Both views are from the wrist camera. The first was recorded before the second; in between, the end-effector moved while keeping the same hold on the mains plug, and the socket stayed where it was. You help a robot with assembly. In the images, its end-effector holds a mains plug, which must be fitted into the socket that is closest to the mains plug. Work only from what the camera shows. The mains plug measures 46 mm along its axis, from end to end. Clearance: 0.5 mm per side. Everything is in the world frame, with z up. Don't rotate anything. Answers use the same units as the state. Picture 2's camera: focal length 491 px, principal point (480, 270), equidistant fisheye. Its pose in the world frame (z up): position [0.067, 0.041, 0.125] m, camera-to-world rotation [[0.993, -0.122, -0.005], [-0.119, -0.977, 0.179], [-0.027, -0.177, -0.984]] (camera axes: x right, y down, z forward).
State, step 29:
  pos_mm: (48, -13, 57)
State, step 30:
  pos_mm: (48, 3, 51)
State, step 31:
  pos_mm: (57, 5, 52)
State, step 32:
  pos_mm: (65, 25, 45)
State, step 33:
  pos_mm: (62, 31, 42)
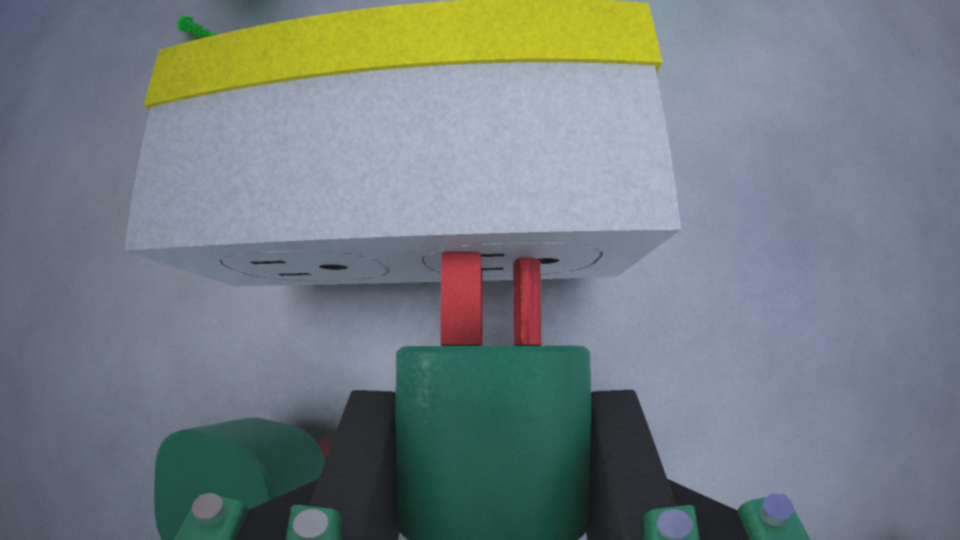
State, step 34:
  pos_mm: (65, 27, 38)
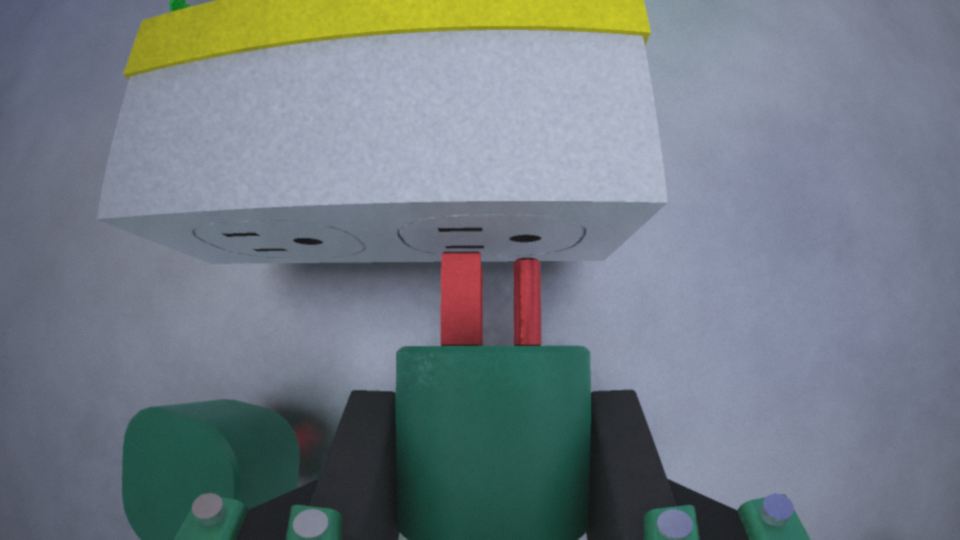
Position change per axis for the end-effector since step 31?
(8, 22, -14)
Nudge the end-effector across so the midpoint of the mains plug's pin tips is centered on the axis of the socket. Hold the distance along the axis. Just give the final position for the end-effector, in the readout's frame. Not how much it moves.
(65, 27, 38)
